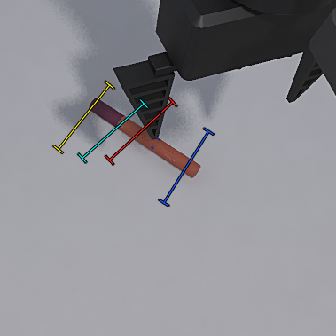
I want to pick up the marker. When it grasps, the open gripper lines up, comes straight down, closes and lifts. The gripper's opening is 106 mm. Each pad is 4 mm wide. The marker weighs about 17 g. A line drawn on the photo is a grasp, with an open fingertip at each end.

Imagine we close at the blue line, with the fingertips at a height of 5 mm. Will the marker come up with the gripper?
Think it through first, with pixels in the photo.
Open fingertips: (163, 202) and (208, 131)
Way in: clear.
The fingers overlap it by 11 mm from their tips.
Width at the pads: 15 mm
Once gripped, the pads press on it about 5° from head-on.
Weight: about 17 g
Center of mass: (142, 136), 58 mm horizontally from the middle of where it's gripped
The pads can hold that.
Answer: Yes.
